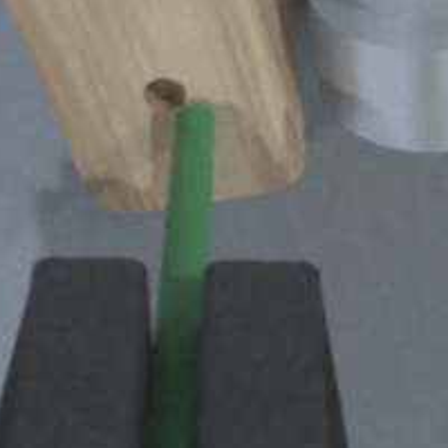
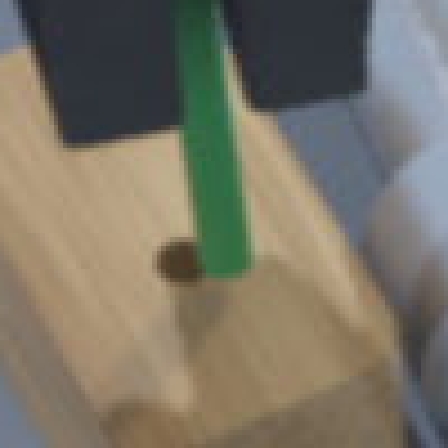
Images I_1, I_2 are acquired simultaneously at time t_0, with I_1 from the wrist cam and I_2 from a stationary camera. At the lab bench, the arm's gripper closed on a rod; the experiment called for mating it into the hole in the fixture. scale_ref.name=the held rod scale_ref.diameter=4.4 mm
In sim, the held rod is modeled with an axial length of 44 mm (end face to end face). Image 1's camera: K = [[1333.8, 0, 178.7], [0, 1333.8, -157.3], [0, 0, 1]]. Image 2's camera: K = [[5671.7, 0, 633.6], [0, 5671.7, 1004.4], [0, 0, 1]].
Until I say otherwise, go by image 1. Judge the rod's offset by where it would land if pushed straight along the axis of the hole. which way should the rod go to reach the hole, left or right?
left

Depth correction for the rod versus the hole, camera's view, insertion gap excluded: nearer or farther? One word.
nearer

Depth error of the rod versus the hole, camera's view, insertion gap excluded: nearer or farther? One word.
farther

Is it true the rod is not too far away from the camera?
No

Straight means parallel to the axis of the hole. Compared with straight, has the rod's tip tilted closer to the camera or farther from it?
Farther from the camera.
